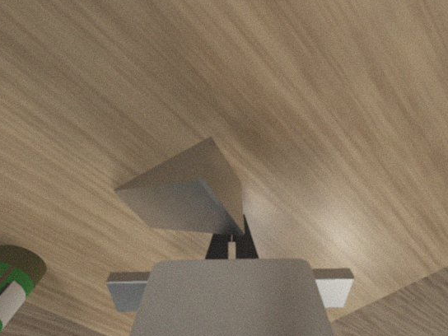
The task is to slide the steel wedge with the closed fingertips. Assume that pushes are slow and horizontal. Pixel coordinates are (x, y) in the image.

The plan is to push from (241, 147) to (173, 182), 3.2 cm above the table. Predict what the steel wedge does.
It slides, and turns counterclockwise by about 35° (seen from above).
